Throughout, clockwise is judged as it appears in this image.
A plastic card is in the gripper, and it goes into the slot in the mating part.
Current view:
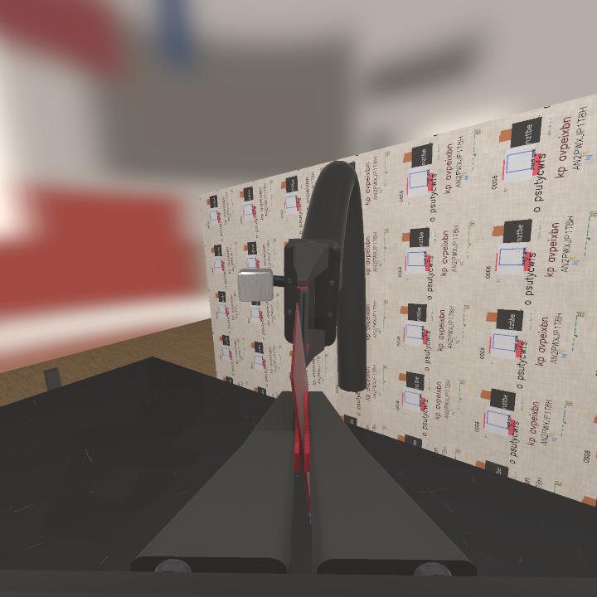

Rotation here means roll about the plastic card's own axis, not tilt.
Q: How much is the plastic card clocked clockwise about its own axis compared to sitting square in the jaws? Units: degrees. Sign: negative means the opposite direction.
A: -7
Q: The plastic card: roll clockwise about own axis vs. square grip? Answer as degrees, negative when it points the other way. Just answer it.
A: -7
